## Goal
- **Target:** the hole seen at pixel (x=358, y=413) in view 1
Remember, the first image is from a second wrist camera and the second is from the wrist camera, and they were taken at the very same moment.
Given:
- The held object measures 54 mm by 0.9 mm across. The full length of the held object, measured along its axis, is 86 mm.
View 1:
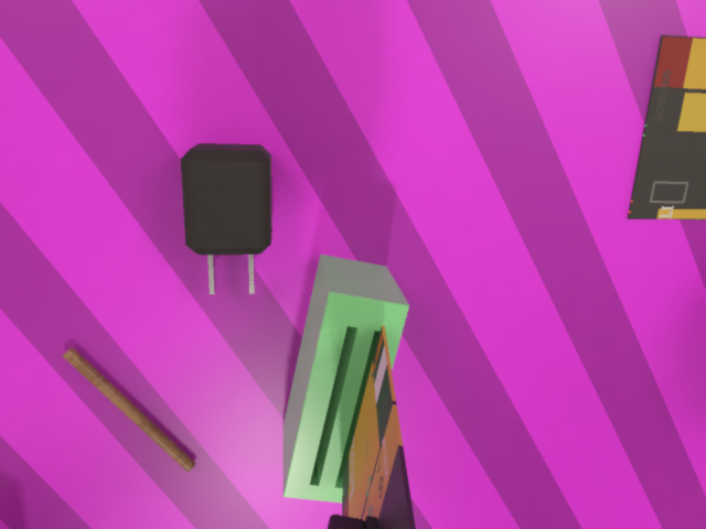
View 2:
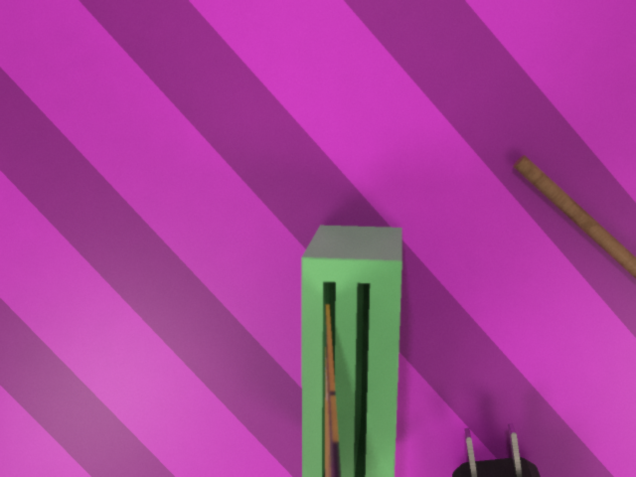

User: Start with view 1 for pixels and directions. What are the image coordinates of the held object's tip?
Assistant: (362, 405)
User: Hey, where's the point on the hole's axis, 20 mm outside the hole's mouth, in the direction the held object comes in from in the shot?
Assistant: (368, 452)
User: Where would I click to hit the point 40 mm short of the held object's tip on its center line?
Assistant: (365, 490)
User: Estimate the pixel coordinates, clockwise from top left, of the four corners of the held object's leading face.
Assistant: (380, 329), (383, 329), (346, 477), (343, 476)
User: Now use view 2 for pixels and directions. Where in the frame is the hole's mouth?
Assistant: (328, 387)
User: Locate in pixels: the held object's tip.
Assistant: (326, 405)
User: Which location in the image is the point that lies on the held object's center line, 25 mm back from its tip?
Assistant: (329, 460)
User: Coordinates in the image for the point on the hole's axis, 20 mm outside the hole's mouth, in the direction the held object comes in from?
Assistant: (319, 426)
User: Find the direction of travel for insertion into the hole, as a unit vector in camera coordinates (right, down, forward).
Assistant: [0.13, -0.23, 0.96]
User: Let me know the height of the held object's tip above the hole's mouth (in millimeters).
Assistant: 2.0 mm
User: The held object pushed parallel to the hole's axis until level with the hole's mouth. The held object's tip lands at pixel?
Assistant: (327, 401)
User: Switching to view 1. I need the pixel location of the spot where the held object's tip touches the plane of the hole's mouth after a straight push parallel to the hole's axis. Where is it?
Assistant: (361, 402)
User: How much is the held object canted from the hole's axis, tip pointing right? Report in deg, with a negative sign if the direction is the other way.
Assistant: 6
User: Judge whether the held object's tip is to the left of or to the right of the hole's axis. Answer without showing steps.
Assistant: right
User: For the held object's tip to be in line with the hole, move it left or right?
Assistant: left
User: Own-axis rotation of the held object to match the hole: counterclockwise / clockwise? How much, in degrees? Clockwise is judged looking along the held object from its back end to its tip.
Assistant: 0°
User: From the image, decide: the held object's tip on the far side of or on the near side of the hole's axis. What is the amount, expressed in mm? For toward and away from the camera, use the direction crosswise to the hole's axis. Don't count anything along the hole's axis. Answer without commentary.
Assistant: near side, 3.5 mm
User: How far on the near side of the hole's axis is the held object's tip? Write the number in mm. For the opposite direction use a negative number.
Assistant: 3.5
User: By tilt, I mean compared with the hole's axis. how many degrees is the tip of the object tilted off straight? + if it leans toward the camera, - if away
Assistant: -4°
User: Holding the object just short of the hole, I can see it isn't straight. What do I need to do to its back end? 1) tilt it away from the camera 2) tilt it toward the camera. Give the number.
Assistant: 1
